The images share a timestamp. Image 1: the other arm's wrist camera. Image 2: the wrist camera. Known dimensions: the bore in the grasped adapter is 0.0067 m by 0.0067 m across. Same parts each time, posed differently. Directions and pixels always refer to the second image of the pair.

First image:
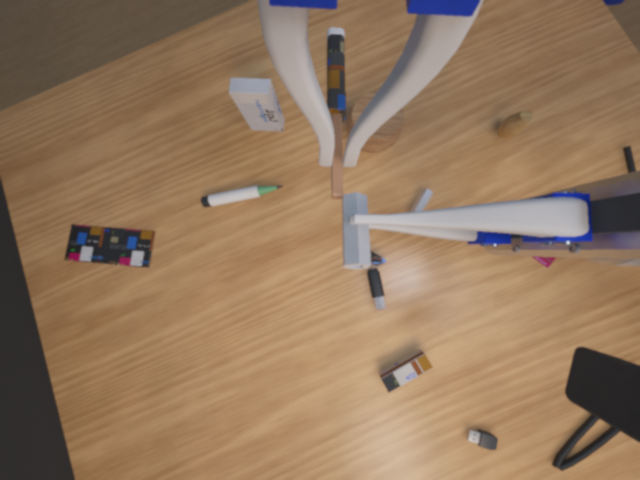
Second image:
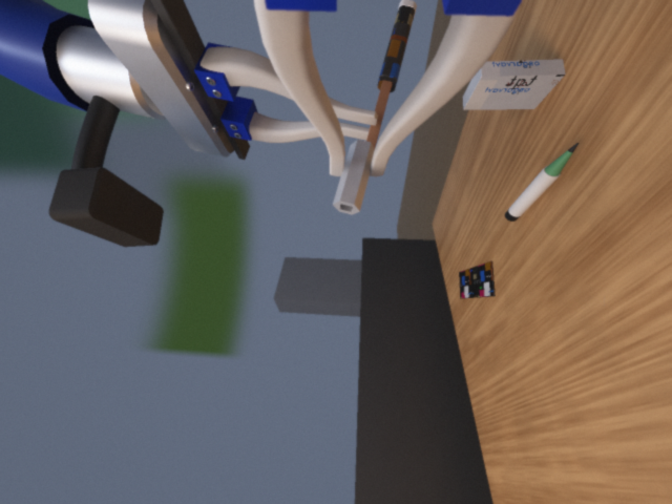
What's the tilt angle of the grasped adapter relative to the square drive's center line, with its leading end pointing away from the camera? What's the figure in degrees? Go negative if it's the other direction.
0
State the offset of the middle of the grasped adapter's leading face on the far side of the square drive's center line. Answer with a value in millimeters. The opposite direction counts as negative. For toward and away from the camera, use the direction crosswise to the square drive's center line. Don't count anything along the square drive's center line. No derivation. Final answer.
-8.9
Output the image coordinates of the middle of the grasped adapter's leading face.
[363, 148]

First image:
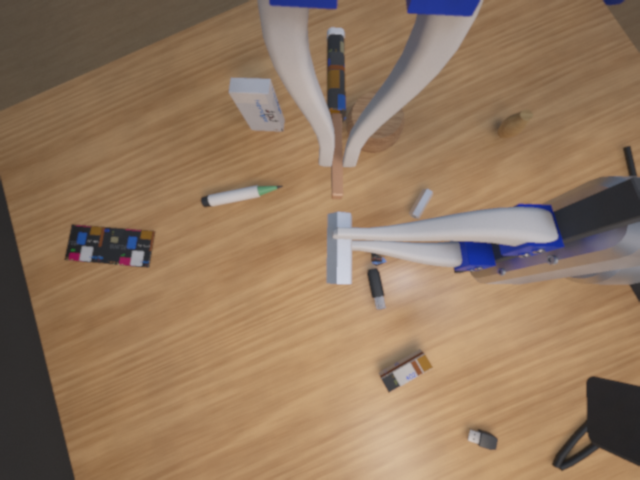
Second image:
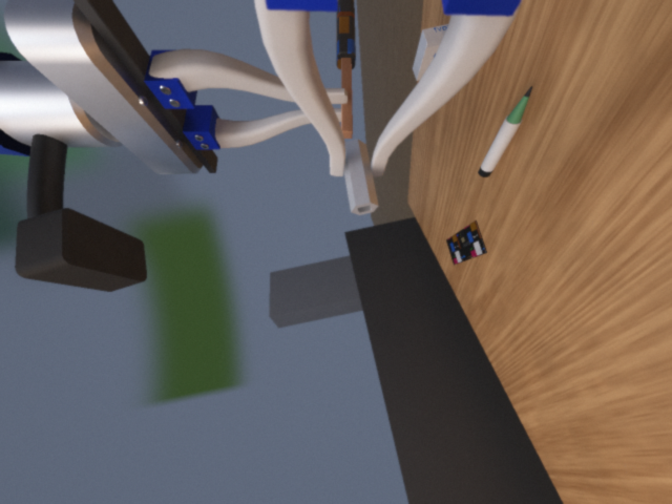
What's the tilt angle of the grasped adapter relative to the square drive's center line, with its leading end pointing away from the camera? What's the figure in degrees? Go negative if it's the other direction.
-1
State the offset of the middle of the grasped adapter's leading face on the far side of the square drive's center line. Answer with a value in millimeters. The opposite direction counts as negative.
-1.5
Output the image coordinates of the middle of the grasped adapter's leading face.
[353, 147]

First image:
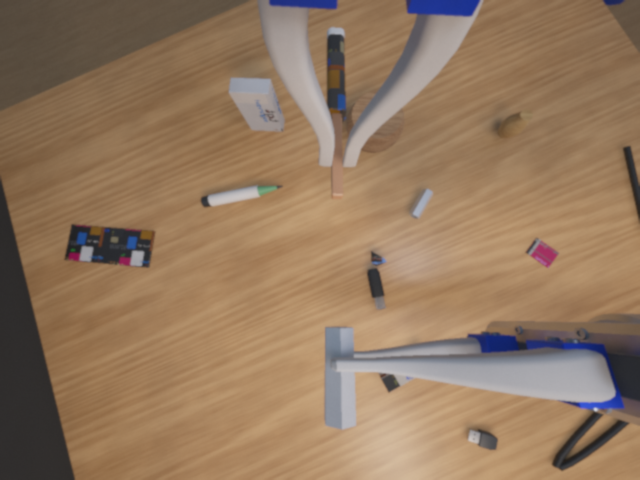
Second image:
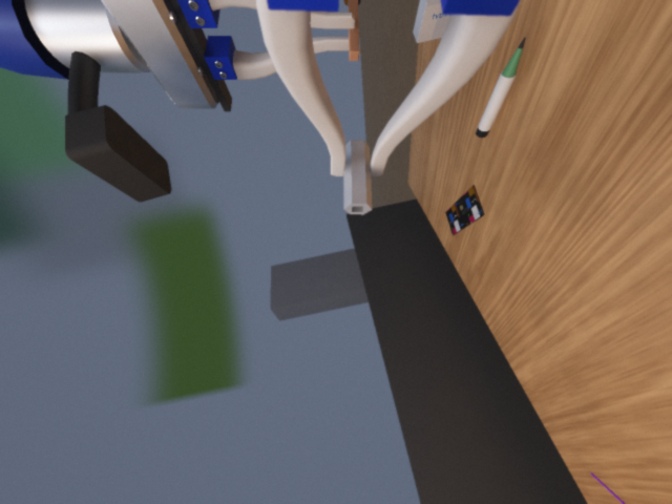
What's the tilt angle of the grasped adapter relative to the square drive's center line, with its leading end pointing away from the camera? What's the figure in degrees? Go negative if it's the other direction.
0
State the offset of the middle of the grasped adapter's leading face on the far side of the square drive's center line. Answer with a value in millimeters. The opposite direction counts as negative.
0.0
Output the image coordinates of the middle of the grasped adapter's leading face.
[356, 147]

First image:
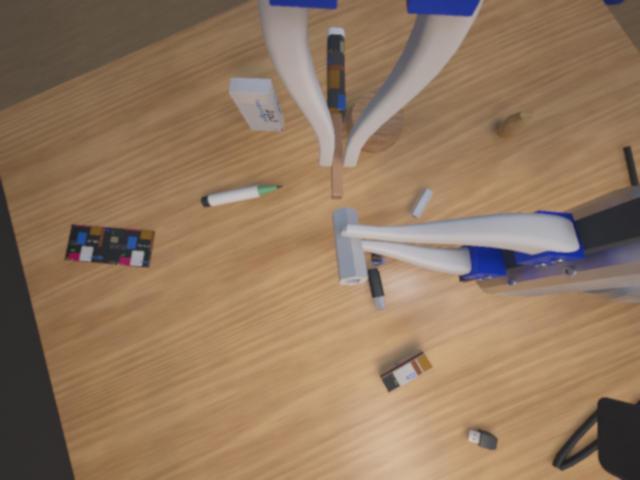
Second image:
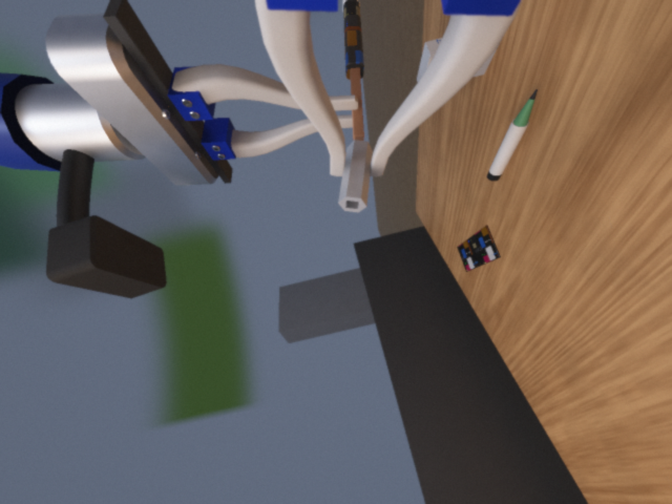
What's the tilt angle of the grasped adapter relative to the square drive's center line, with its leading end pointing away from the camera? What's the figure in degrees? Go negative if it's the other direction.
6
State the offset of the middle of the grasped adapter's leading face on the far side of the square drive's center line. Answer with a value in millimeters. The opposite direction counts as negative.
-3.6
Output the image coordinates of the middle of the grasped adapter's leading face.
[359, 149]

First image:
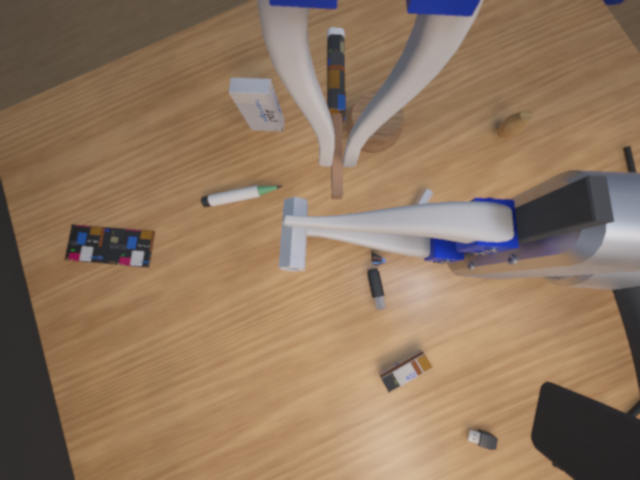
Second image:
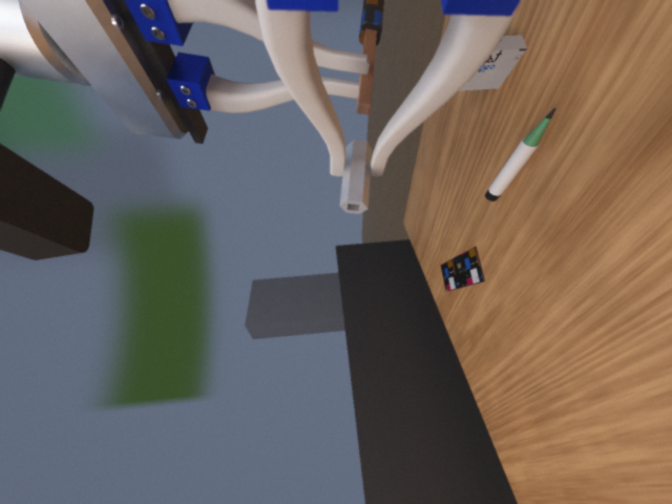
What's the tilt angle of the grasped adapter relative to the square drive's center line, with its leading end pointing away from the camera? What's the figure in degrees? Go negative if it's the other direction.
-1
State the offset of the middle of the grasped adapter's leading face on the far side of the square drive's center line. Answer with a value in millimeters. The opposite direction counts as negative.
23.5
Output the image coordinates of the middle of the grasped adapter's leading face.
[358, 148]
